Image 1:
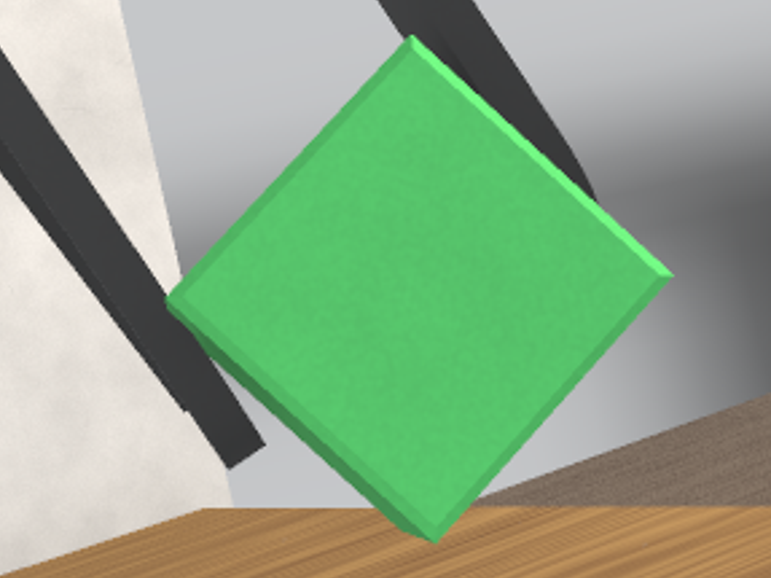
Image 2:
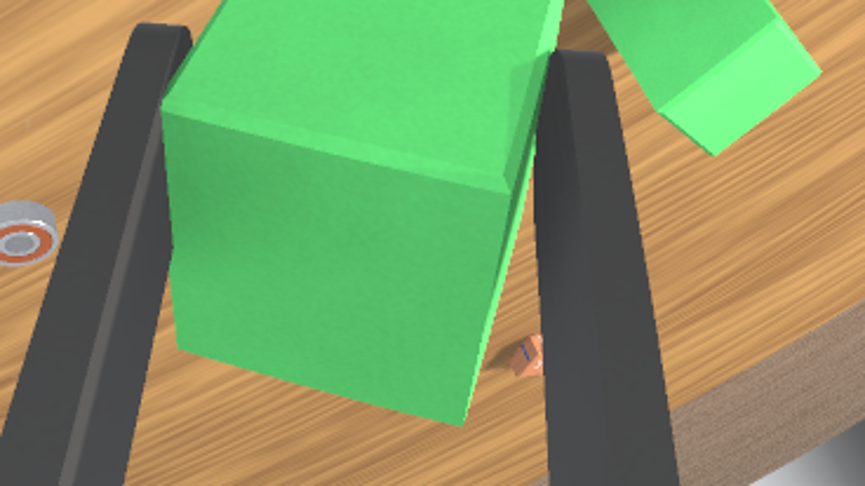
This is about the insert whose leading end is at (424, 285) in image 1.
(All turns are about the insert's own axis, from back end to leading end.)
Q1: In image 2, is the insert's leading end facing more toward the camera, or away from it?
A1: away

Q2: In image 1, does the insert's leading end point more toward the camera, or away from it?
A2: toward

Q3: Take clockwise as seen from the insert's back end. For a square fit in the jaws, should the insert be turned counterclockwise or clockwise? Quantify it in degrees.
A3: 14 degrees counterclockwise

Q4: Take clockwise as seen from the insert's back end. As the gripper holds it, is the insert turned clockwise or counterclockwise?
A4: clockwise
